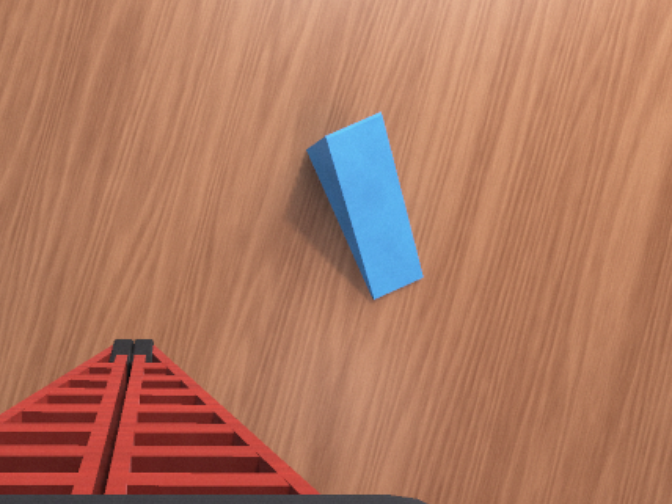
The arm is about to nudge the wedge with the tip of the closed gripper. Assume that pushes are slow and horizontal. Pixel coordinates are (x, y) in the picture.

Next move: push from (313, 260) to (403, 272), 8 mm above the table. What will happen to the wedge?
It slides, and turns counterclockwise by about 20° (seen from above).

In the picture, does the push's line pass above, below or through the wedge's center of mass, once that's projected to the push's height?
Below it

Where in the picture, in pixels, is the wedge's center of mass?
(362, 189)
